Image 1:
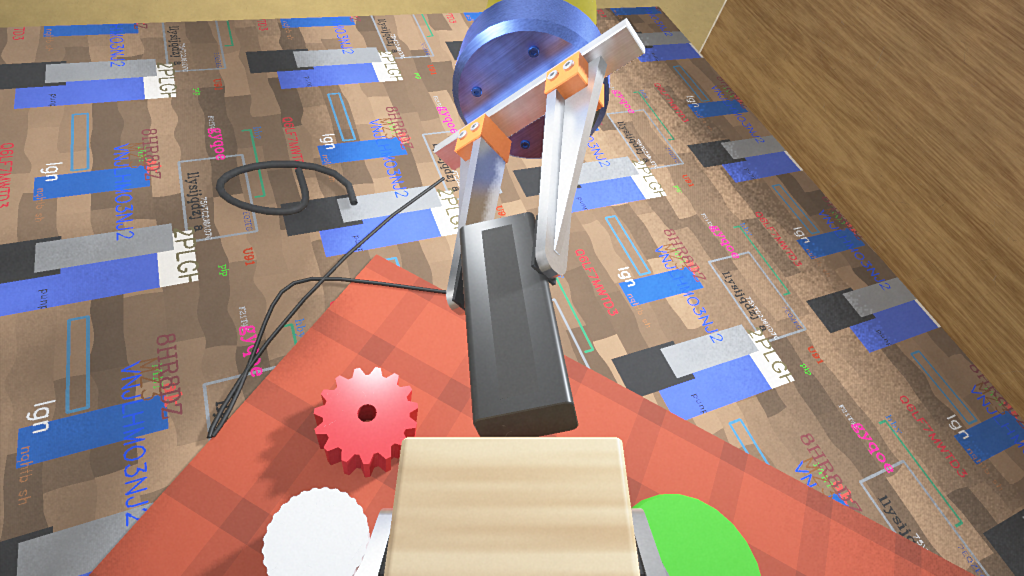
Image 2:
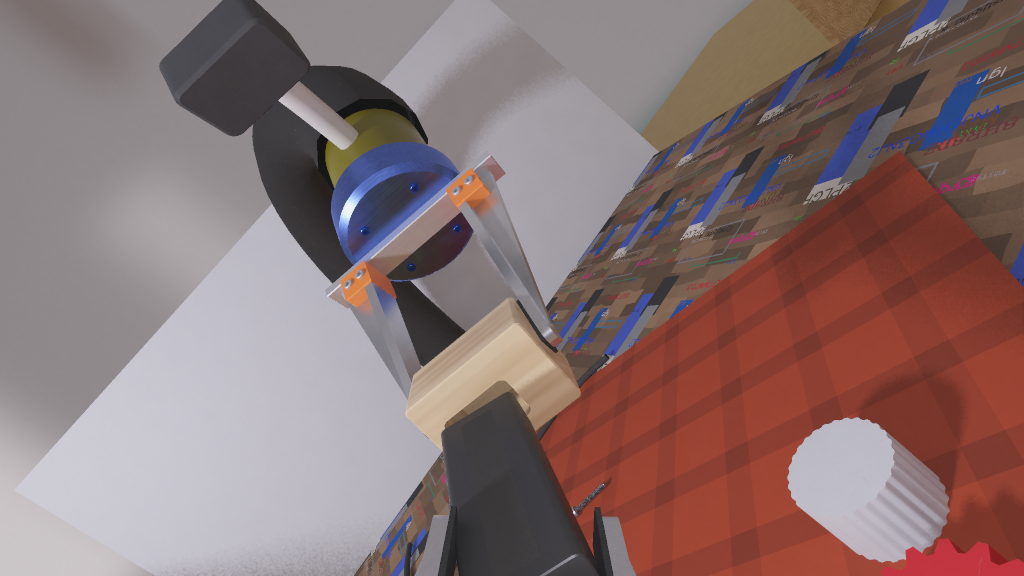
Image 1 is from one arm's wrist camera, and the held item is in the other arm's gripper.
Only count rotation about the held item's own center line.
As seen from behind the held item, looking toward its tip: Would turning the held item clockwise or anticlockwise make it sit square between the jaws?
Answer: clockwise

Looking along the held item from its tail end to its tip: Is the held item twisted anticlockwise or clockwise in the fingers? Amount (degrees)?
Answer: 29 deg anticlockwise

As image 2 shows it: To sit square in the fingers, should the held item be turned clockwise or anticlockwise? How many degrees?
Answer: 29 deg clockwise
